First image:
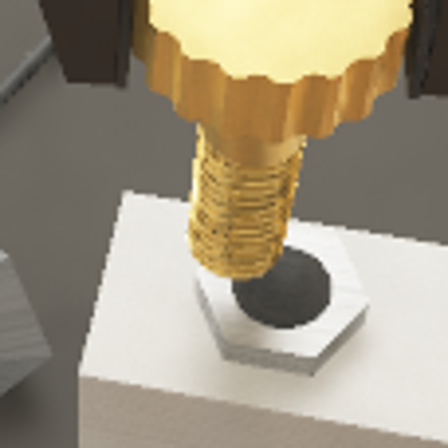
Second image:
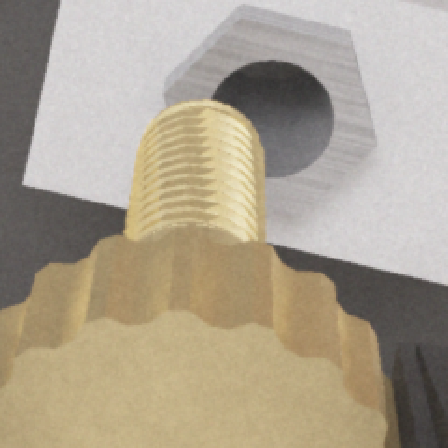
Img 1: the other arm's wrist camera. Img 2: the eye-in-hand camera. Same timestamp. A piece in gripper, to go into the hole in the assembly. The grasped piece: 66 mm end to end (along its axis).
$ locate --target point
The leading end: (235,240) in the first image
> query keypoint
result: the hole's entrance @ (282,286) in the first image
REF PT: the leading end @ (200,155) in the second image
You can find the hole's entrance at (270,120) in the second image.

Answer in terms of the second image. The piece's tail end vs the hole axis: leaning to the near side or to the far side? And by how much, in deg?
Far side, 3°
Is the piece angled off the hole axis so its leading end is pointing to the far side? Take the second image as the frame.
No
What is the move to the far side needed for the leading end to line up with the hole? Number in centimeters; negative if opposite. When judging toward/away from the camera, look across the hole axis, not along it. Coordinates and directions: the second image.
+0.02
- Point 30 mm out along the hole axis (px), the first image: (300,175)
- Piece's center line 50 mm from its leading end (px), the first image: (265,42)
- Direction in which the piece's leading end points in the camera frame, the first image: [0.03, 0.48, 0.88]
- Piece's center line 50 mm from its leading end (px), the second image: (183,392)
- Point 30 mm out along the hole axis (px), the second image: (271,221)
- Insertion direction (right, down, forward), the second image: [0.05, -0.46, 0.89]
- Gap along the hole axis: 1.27 cm
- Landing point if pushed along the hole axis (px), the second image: (204,116)
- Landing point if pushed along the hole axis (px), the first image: (229,285)
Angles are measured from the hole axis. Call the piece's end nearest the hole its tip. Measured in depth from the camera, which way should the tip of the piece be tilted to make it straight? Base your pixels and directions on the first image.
Toward the camera
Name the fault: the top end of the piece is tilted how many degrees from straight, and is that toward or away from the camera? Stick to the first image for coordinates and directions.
2 degrees toward the camera
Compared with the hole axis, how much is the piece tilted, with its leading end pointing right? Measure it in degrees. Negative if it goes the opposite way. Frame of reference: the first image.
-1
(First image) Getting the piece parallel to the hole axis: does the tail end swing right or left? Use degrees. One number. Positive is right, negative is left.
-1
